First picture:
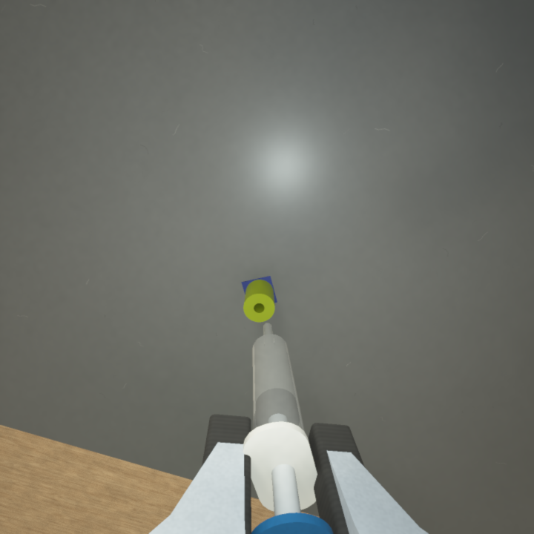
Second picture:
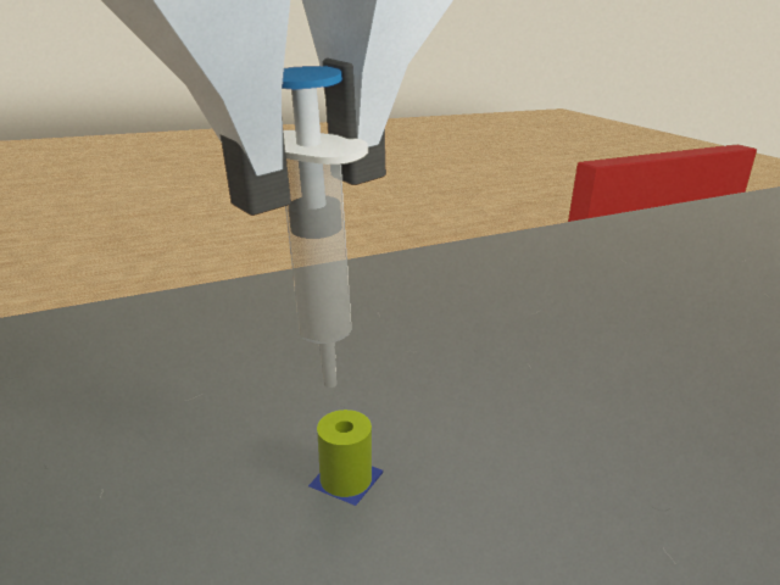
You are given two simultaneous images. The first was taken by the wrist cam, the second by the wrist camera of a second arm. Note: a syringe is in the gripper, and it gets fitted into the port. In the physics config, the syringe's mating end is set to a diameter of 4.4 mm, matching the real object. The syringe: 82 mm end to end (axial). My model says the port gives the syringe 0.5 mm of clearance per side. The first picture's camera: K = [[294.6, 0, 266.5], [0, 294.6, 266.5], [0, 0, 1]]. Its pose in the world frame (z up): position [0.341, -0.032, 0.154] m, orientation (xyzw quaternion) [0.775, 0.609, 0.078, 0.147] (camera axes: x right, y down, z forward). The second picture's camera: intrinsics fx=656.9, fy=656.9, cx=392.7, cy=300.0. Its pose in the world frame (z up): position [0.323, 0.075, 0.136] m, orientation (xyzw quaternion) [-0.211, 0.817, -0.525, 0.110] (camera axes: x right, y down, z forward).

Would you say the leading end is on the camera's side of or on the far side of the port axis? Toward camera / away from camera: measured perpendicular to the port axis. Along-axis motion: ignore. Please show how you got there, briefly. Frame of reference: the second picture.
The second picture: leading end at (330, 383), port at (344, 426)
The first picture: leading end at (267, 326), port at (259, 308)
Let g be the gap along the axis, d the offset away from the second picture's camera, and s the offset to the right in the second picture
s ≈ -3.4 mm
In the second picture it looks 11.8 mm out along the axis: 0.77 g + 0.64 d + 0.01 s = 11.8
In the first picture it looks 4.0 mm across the axis (right is positive): -0.65 d - 0.76 s = 4.0
Solving: g = 17.2 mm, d = -2.2 mm
Answer: camera's side
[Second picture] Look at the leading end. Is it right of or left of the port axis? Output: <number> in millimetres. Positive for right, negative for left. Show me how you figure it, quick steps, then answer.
Leading end at (330, 383), port at (344, 426)
Gap along the axis ≈ 17.1 mm
Pushed straight in, it lands at (332, 432)
Its miss has a component of 11.9 px left
Scale that way ≈ 3.47 px/mm
Offset = 11.9 / 3.47 = 3.4 mm
Answer: -3.4
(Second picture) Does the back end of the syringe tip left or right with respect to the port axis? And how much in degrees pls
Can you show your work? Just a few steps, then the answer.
Leading end at (330, 383)
50 mm back along its center line: (315, 215)
If it were straight, that would be at (322, 213)
The difference has a component of 7.6 px left
At about 4.22 px/mm, that's 7.6 / 4.22 = 1.8 mm
Its back end leans asin(1.8 / 50) = 2° that way, so its leading end points right
Answer: left, 2 degrees
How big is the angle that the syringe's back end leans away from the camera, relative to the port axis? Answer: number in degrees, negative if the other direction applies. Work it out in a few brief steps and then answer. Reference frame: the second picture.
If it were straight, the syringe would be seen about 54° from end-on
It's seen about 53° from end-on
Its back end leans 54 - 53 = 1° towards the camera, so its leading end points away from the camera
Answer: -1
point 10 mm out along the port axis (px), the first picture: (258, 317)
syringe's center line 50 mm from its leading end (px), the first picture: (276, 413)
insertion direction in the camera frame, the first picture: [-0.01, -0.31, 0.95]
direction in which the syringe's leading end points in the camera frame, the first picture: [-0.05, -0.31, 0.95]
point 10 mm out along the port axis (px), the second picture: (343, 399)
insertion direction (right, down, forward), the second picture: [-0.01, 0.88, 0.48]
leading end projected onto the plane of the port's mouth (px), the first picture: (267, 309)
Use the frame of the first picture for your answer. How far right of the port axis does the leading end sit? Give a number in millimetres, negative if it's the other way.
+4.0
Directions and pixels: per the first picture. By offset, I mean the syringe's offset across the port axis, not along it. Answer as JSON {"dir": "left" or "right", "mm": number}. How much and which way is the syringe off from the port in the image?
{"dir": "right", "mm": 4.0}
